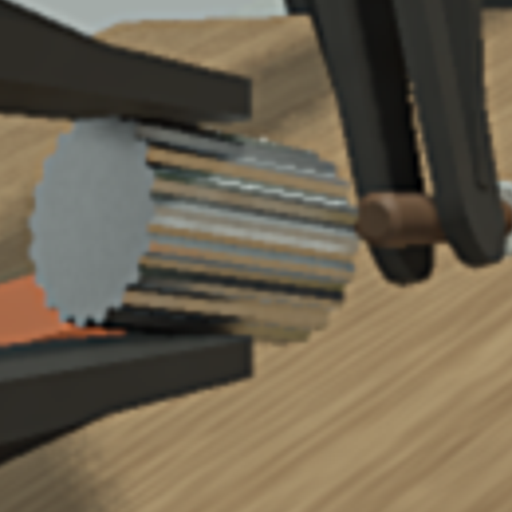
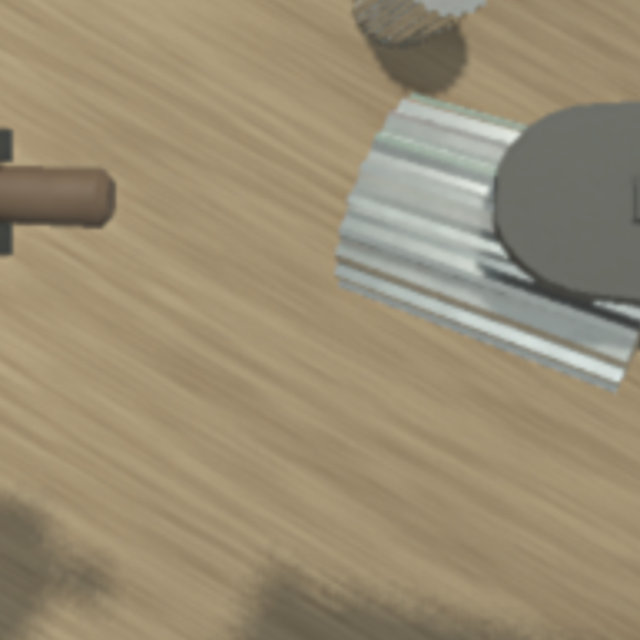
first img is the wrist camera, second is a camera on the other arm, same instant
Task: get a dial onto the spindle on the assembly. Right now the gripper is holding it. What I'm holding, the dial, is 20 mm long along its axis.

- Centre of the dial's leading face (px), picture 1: [288, 247]
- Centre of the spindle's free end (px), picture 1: [373, 219]
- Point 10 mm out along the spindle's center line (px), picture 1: [327, 219]
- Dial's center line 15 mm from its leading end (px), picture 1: [145, 225]
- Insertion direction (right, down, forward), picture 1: [0.55, 0.02, 0.84]
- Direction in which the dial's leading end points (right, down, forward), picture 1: [0.79, 0.14, 0.60]
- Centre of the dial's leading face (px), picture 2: [379, 192]
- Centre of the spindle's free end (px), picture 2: [111, 198]
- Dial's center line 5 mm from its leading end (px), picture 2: [442, 213]
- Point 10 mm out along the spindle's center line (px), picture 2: [230, 203]
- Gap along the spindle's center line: 21 mm
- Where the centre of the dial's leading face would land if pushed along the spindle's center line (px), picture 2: [119, 183]
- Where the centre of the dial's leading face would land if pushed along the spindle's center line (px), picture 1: [391, 243]
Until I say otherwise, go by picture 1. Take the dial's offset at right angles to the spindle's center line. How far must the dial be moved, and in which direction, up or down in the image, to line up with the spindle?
2 mm up
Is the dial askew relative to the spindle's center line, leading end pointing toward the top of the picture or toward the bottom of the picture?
Down
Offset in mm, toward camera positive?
2 mm
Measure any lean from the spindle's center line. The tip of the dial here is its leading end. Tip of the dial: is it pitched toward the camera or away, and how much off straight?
Toward, 20°
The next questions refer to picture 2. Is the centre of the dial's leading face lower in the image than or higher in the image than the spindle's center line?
Higher
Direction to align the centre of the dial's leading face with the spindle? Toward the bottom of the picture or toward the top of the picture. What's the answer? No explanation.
Down
